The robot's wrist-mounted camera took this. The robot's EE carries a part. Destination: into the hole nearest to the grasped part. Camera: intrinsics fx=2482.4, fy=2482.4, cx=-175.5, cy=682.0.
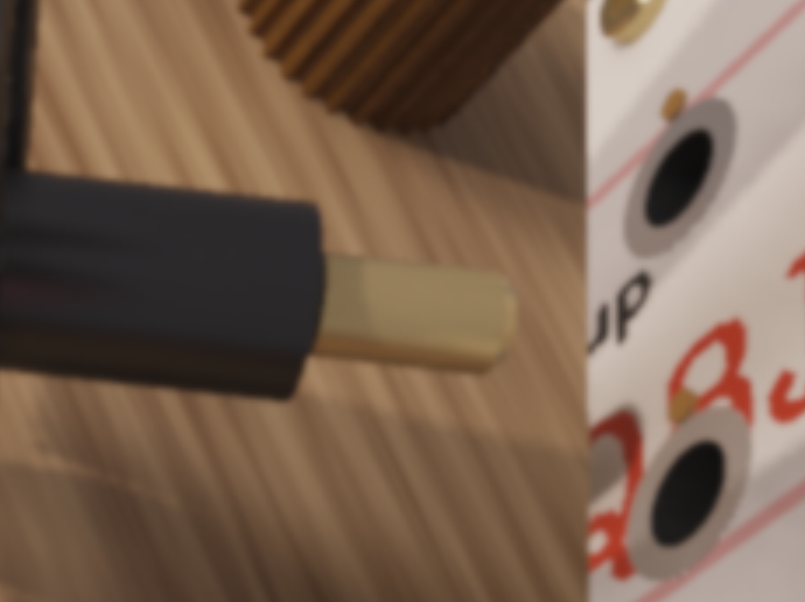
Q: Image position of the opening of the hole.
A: (688, 494)
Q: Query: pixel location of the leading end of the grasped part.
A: (505, 325)
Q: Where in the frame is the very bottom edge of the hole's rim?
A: (661, 546)
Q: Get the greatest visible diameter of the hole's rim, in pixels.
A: 118
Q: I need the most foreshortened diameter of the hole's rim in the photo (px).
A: 61
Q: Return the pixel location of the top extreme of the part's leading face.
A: (511, 289)
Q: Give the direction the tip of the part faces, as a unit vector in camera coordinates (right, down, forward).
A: [0.99, 0.11, 0.03]
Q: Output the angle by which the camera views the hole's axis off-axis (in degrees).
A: 59
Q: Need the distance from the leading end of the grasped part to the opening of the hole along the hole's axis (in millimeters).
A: 11.5
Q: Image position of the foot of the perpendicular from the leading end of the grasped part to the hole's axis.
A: (503, 414)
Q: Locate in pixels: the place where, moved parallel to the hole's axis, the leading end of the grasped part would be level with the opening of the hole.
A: (685, 405)
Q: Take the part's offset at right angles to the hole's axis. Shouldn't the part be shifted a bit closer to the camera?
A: Yes
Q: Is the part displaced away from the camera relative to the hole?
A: Yes
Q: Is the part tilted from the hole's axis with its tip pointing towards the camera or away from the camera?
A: towards
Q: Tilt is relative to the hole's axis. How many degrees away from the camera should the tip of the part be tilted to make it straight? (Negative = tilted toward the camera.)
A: 9°
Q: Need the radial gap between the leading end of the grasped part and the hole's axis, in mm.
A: 6.0
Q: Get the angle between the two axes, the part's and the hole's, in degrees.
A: 19
